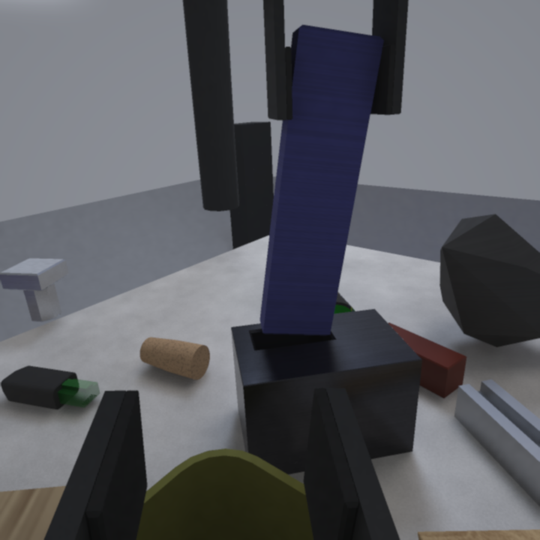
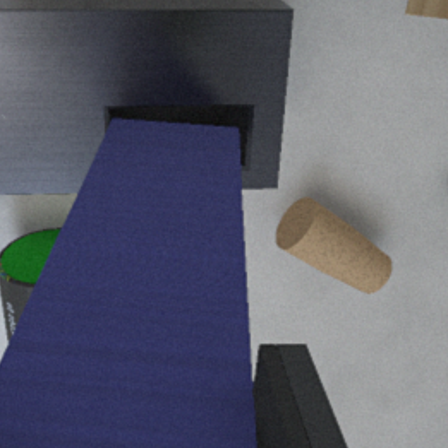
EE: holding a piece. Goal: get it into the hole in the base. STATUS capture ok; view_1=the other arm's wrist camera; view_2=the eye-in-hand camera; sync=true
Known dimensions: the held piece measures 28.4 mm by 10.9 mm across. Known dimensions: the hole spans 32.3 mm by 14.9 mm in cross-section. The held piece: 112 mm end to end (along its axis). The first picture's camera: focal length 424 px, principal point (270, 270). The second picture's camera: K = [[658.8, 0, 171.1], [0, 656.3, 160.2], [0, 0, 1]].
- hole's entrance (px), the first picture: (291, 334)
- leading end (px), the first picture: (294, 329)
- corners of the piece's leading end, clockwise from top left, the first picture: (262, 324), (321, 325), (326, 335), (265, 334)
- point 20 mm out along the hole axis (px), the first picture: (290, 291)
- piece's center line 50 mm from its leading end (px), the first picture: (311, 214)
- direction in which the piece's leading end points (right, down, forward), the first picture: [-0.11, 0.93, 0.35]
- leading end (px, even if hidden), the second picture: (174, 143)
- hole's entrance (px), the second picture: (179, 139)
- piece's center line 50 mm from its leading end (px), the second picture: (152, 260)
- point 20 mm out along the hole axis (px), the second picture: (187, 176)
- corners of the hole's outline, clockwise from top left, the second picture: (108, 110), (250, 108), (246, 167), (109, 169)
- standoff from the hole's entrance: 2.2 mm
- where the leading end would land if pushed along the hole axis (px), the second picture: (173, 140)
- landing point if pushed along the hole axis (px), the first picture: (294, 334)
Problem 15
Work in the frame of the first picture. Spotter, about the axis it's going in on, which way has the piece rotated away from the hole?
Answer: Clockwise
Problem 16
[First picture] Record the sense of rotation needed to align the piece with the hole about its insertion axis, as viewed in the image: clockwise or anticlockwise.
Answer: anticlockwise
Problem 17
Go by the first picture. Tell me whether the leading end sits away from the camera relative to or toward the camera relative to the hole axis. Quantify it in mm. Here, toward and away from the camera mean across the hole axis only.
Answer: away, 0.4 mm
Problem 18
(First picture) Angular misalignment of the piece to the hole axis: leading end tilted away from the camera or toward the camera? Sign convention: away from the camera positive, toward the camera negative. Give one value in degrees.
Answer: -1
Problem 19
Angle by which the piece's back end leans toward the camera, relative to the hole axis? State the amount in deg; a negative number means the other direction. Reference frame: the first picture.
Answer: -1
